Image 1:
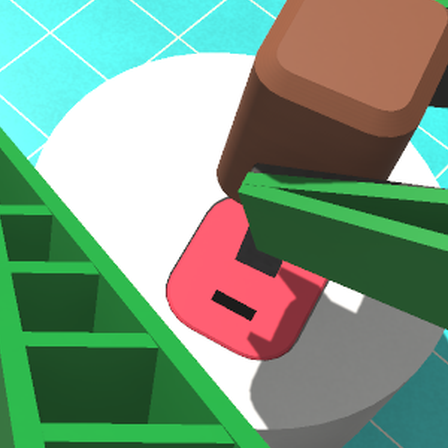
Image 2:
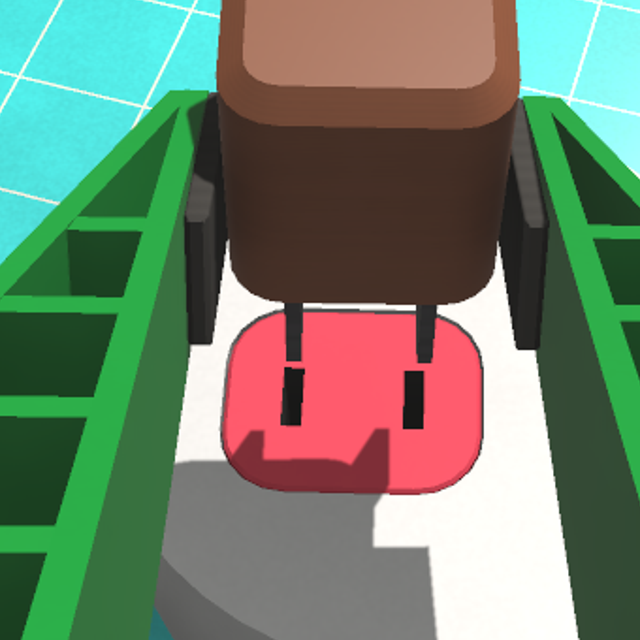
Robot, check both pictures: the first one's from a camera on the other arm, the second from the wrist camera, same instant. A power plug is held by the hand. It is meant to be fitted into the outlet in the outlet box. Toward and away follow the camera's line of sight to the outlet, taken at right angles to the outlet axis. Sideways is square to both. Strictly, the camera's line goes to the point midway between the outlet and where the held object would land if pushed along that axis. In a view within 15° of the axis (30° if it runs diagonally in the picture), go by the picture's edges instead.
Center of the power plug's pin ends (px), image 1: [272, 234]
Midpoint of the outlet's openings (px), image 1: [250, 274]
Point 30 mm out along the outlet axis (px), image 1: [302, 177]
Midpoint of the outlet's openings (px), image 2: [353, 398]
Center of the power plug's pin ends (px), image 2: [359, 337]
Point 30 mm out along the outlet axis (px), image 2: [348, 234]
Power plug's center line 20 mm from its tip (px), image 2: [363, 214]
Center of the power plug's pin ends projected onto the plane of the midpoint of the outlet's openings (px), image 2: [360, 398]
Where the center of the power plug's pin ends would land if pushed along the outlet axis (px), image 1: [253, 270]
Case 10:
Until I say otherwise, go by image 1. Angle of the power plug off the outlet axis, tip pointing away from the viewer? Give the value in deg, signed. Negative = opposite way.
-2
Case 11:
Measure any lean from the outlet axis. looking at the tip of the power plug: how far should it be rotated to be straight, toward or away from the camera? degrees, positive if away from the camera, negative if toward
+2°
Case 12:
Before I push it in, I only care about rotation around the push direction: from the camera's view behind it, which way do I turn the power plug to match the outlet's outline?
Clockwise
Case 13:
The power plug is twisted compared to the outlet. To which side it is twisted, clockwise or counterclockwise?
Counterclockwise
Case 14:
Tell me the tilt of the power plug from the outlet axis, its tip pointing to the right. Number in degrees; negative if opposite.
+2
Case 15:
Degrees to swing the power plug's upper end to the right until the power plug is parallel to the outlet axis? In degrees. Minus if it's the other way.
+2
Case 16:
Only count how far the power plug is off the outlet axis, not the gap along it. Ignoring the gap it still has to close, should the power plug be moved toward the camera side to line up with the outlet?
Yes
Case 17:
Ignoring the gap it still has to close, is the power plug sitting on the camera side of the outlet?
No
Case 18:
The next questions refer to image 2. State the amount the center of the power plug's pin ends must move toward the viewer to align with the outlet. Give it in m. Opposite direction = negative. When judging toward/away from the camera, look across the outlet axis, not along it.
0.0000
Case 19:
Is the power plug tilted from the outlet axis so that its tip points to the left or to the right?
Left
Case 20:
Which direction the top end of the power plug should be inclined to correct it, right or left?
It should be inclined to the left.
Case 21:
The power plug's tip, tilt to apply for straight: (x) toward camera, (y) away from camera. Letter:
y
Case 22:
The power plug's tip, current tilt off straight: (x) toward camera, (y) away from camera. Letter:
x
